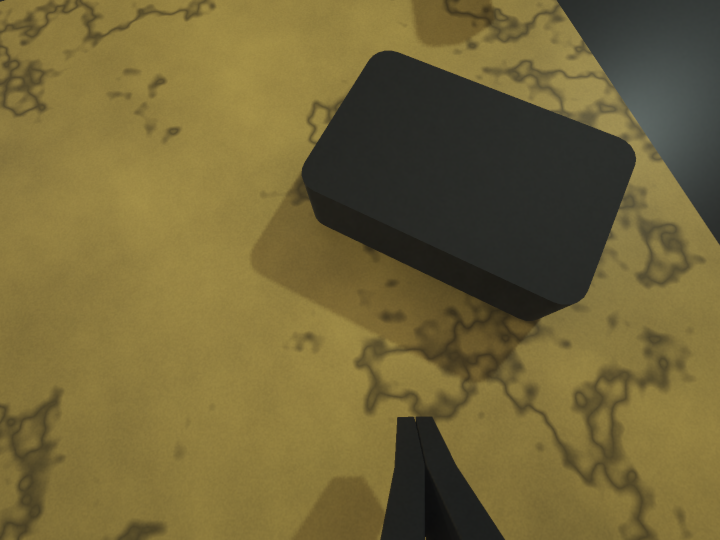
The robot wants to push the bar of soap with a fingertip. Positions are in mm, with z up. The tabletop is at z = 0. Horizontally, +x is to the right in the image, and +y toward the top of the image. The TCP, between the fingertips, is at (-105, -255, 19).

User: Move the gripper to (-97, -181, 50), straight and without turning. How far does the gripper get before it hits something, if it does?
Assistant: All the way

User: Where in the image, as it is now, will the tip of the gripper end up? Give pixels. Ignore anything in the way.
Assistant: (447, 138)

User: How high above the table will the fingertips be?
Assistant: 50 mm

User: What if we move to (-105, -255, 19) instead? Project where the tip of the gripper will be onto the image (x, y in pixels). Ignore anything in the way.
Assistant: (413, 449)
